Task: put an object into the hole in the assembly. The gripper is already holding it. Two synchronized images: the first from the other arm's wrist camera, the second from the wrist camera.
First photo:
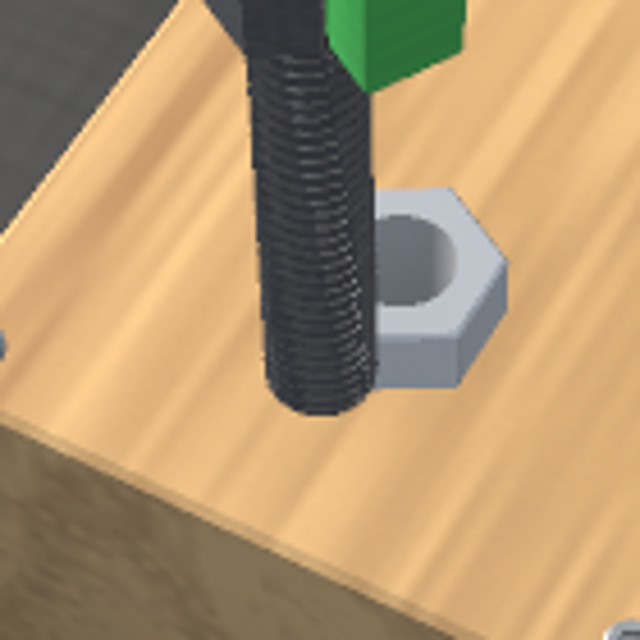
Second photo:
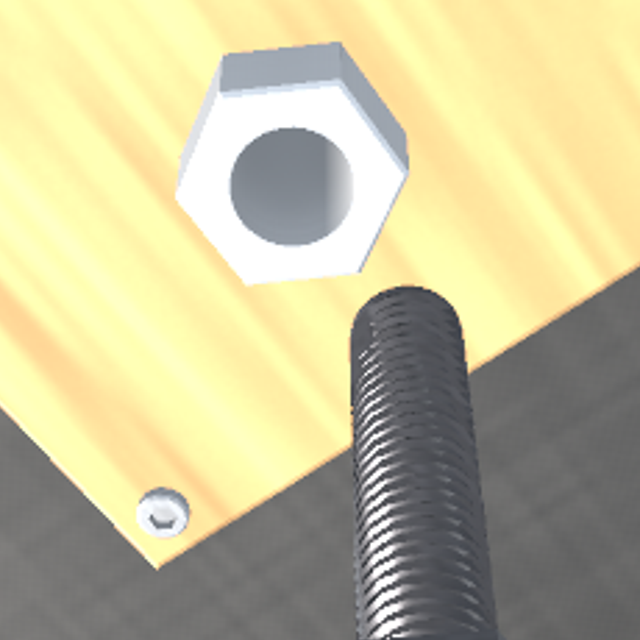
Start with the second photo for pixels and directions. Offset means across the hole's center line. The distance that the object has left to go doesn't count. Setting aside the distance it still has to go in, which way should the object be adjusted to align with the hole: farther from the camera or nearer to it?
Nearer
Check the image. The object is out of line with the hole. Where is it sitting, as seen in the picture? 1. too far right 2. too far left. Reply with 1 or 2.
1
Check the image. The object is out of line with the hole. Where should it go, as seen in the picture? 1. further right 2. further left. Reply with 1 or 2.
2
